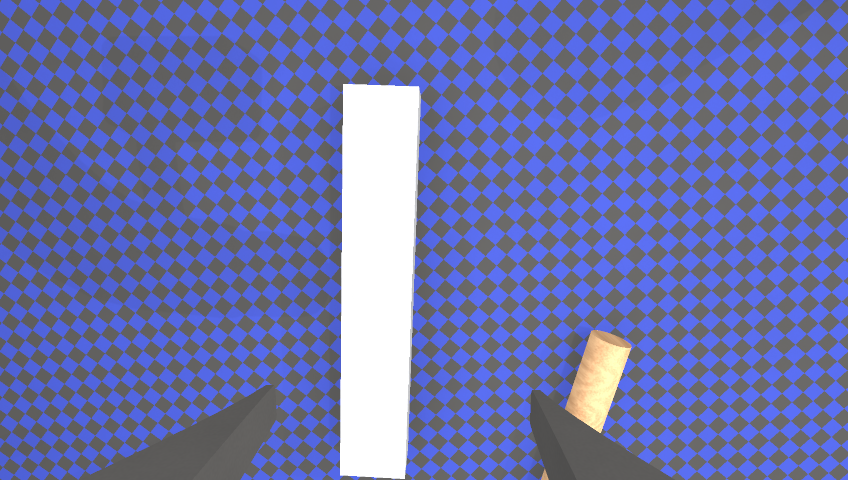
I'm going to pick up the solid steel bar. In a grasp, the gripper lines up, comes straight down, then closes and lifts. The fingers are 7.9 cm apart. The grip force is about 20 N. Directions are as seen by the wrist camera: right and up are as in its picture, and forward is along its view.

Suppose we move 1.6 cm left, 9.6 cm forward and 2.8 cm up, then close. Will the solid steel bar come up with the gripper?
Yes.

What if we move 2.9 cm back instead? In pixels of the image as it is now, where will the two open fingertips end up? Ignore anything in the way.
[233, 447] and [562, 455]

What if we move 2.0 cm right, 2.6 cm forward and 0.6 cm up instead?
[354, 356] and [565, 360]

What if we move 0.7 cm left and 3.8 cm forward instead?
[292, 364] and [488, 367]

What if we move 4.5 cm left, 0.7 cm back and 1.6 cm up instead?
[116, 355] and [382, 360]

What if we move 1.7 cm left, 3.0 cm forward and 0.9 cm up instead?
[259, 347] and [465, 350]

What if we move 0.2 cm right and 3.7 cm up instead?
[283, 282] and [538, 285]
